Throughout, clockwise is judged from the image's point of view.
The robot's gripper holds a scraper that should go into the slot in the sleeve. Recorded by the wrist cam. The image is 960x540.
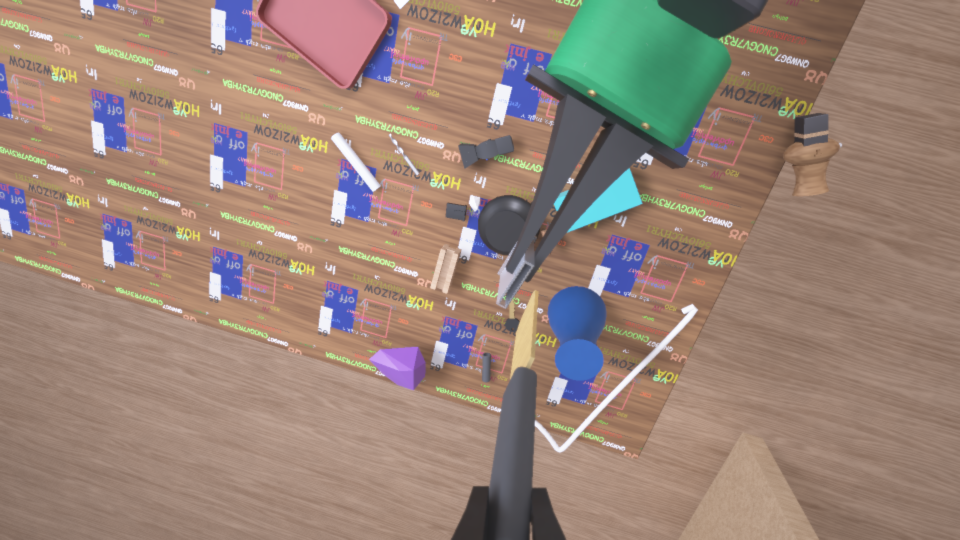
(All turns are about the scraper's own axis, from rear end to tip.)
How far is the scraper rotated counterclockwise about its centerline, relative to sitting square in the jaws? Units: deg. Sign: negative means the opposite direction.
-21.1
